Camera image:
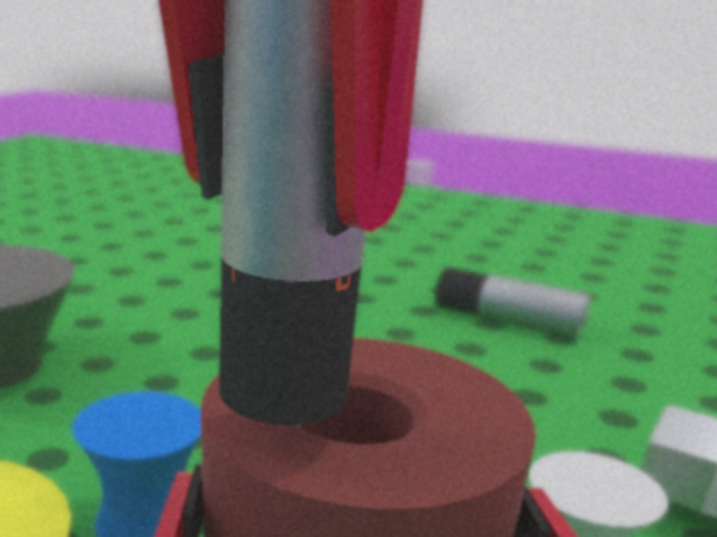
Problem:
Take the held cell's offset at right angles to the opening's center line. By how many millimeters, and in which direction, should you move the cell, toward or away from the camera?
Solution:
11.1 mm away from the camera
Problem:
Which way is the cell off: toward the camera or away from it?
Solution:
Toward the camera, 11.1 mm.
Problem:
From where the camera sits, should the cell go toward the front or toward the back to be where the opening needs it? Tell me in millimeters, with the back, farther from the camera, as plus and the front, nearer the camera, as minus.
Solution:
+11.1 mm
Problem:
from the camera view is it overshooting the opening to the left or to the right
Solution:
to the left
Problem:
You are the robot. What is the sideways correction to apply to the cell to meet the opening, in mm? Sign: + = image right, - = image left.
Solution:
+12.4 mm
